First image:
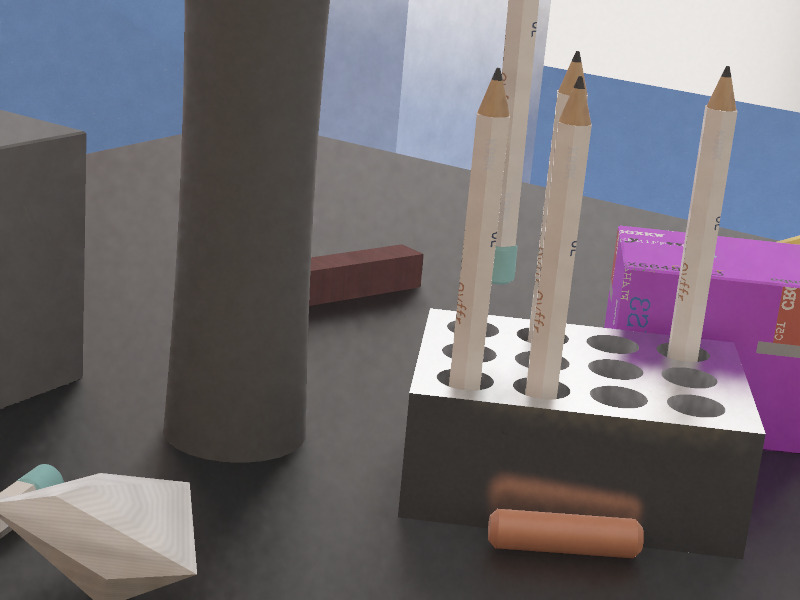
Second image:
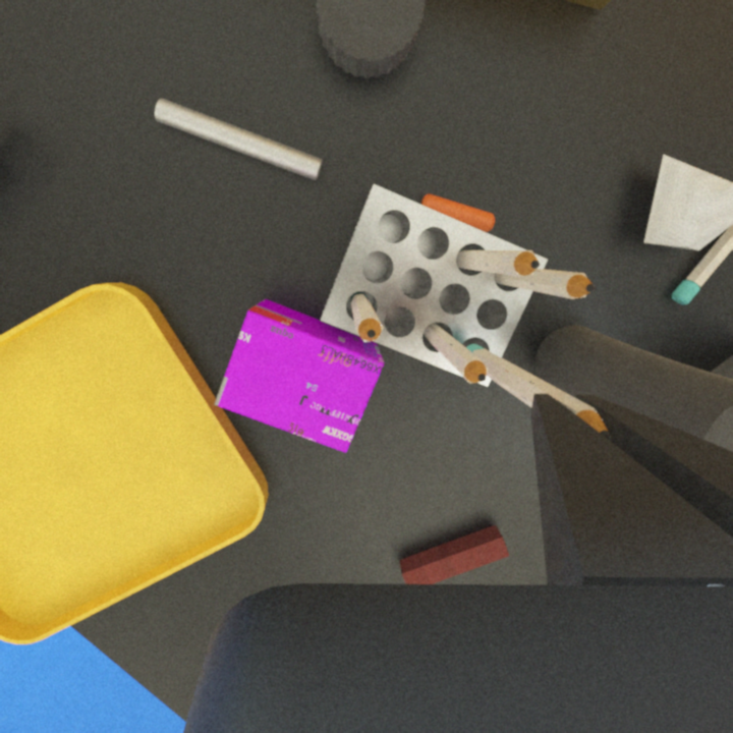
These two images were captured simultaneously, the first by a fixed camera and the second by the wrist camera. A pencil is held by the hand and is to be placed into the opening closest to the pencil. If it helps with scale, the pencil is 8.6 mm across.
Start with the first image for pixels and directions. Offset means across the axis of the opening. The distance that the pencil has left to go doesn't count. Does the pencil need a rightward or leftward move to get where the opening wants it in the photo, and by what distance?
Leftward, 5.1 mm

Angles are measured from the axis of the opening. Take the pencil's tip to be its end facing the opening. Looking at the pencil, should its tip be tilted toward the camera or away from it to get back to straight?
toward

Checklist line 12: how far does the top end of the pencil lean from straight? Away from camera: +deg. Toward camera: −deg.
-2°

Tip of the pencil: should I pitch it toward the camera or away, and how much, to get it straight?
Toward, 2°
